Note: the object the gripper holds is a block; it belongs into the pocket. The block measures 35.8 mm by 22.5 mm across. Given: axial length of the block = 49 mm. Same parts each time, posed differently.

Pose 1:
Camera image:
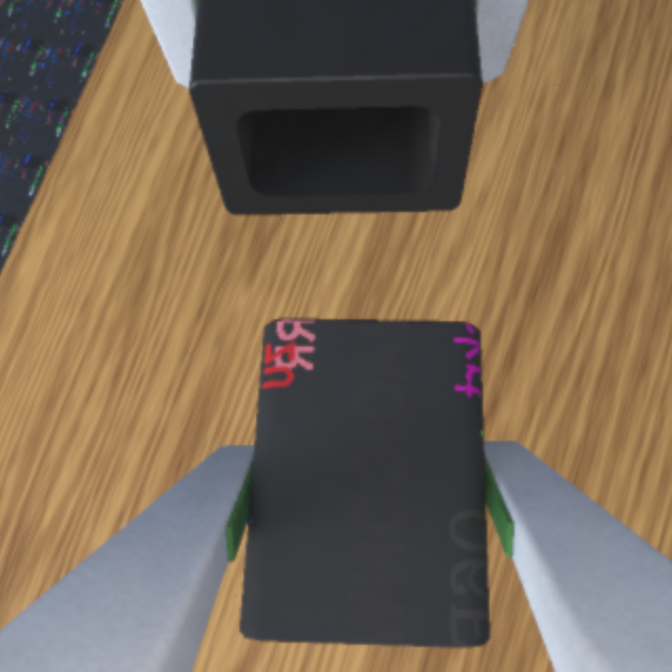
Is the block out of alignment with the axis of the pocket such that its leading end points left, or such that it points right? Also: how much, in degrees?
right, 2.3°

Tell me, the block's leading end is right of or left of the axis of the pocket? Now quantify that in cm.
right, 0.56 cm

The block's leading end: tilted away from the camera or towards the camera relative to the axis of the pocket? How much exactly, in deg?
towards, 1.3°

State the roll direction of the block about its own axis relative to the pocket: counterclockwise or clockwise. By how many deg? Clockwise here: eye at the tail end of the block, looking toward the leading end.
0.0°
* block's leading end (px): [371, 346]
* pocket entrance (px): [339, 155]
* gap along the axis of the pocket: 4.15 cm

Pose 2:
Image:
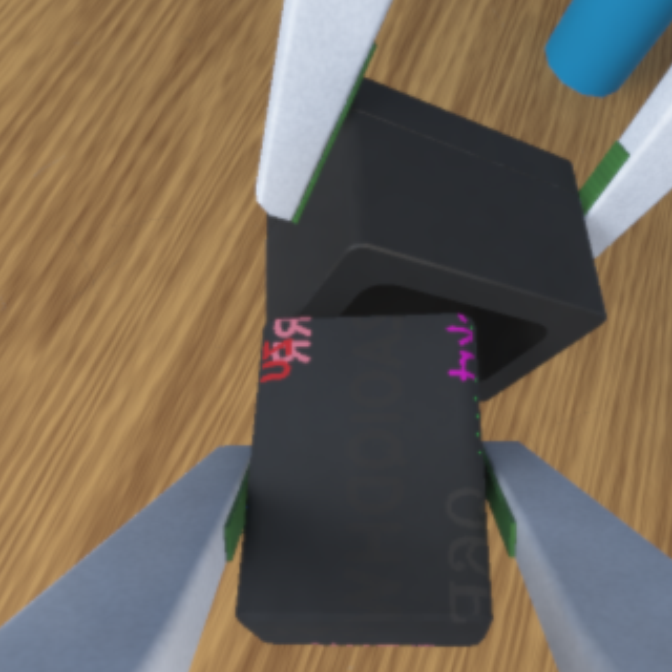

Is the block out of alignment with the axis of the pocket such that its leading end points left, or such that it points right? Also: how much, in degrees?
right, 3.7°

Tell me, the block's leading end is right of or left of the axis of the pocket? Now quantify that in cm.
left, 1.10 cm

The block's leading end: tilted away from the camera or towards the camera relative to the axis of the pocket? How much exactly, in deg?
away, 2.2°

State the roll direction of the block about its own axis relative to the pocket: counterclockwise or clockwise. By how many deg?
counterclockwise, 32.2°
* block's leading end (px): [370, 348]
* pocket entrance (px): [431, 340]
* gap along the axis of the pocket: 0.16 cm
